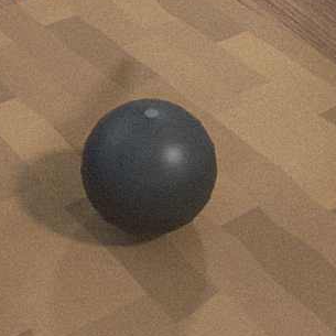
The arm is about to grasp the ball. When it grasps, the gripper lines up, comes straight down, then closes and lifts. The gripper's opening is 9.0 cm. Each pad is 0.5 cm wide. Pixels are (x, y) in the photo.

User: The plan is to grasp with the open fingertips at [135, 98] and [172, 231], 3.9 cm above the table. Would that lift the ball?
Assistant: Yes
